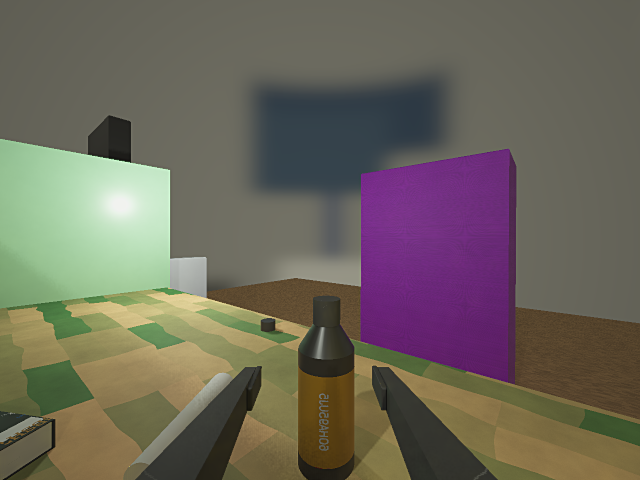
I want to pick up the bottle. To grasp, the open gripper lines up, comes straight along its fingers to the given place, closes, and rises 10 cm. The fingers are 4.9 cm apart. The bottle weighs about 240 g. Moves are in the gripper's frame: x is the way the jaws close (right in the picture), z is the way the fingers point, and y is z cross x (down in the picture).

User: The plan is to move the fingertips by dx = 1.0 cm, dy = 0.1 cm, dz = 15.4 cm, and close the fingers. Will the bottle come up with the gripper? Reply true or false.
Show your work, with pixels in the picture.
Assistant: Open fingertips: (303, 299) and (351, 299)
Their height above the table: 16.5 cm
Way in: clear.
The fingers overlap it by 1.2 cm from their tips.
Width at the pads: 2.6 cm
Once gripped, the pads press on it about 10° from head-on.
Weight: about 240 g
Center of mass: (326, 392)
The pads can hold that.
Answer: true

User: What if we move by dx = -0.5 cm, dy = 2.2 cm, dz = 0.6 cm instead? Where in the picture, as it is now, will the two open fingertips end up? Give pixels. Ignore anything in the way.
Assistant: (254, 415) and (358, 415)

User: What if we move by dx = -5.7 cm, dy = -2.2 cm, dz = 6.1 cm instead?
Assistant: (195, 297) and (268, 297)

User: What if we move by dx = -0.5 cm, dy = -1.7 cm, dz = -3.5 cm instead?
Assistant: (223, 375) and (377, 375)

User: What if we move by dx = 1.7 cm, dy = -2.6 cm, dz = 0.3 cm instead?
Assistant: (301, 315) and (408, 315)

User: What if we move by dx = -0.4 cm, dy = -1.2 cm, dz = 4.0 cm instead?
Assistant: (269, 321) and (352, 321)

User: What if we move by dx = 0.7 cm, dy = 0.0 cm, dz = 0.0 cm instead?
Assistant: (277, 375) and (387, 375)

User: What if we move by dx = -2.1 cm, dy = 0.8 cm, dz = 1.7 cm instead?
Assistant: (227, 374) and (323, 374)
